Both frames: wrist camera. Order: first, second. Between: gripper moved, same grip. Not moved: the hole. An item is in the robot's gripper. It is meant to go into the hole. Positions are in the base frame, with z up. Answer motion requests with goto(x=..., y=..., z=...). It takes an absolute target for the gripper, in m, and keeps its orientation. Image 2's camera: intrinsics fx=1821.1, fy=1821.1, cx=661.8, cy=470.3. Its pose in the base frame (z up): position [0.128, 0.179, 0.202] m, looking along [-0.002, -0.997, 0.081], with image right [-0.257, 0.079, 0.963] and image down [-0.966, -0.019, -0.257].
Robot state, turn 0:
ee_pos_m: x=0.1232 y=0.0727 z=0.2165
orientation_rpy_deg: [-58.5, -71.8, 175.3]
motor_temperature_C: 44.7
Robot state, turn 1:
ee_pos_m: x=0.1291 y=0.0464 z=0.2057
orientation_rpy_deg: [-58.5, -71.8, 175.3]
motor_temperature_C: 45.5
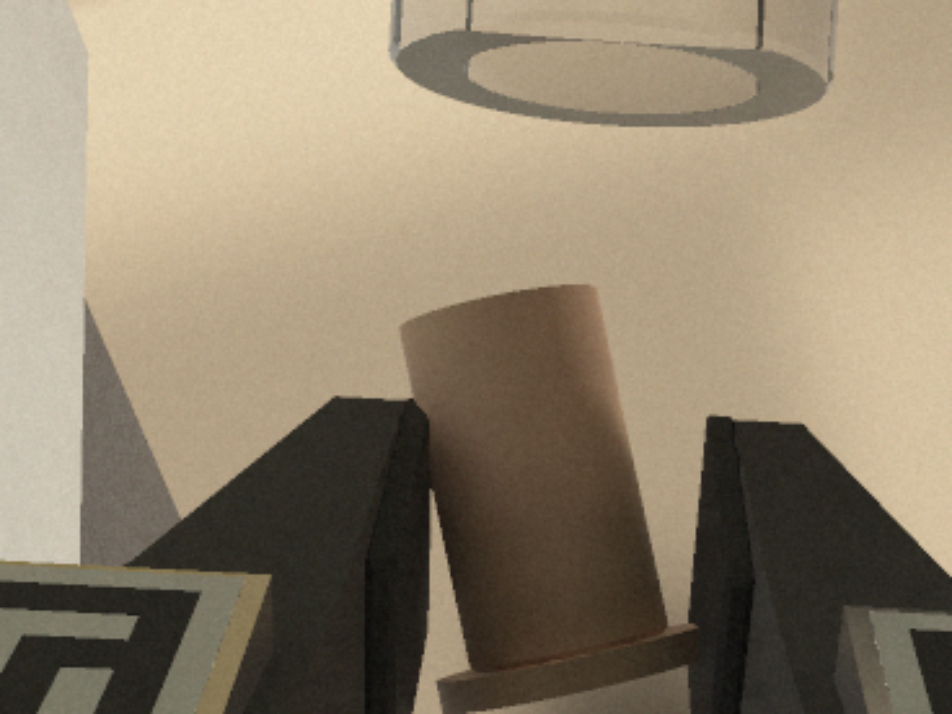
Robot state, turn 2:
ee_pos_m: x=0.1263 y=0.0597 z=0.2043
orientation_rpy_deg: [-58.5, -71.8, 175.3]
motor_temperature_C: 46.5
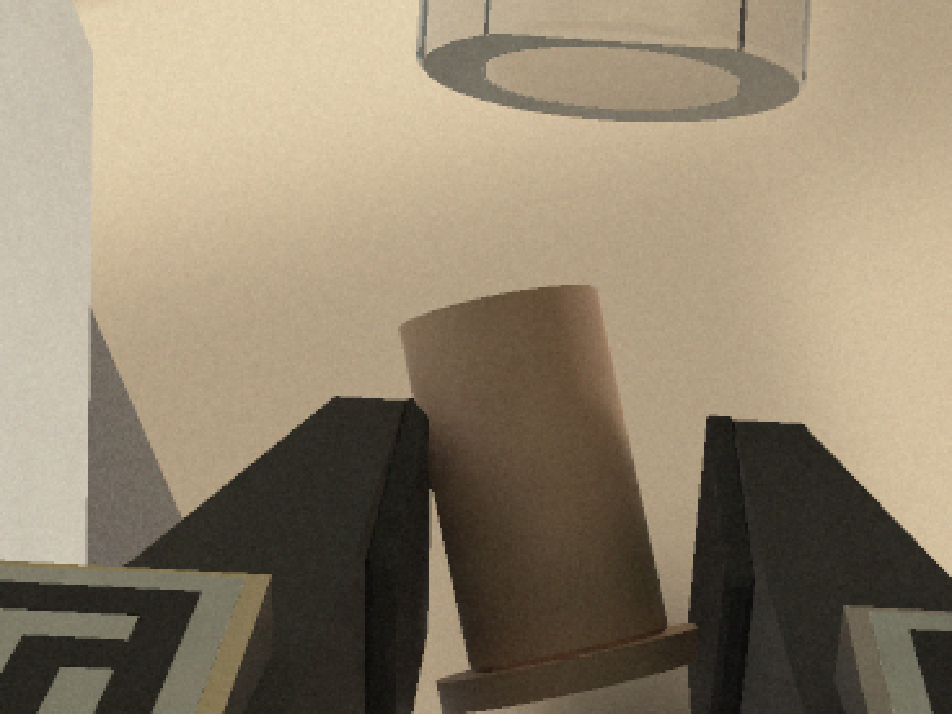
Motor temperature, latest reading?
46.5 C

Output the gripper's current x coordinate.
0.1263

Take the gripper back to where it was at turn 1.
goto(x=0.1291, y=0.0464, z=0.2057)

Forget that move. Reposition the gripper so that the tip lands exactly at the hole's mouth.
goto(x=0.1371, y=0.0672, z=0.2143)

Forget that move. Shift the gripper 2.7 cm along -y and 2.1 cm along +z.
goto(x=0.1263, y=0.0327, z=0.2253)
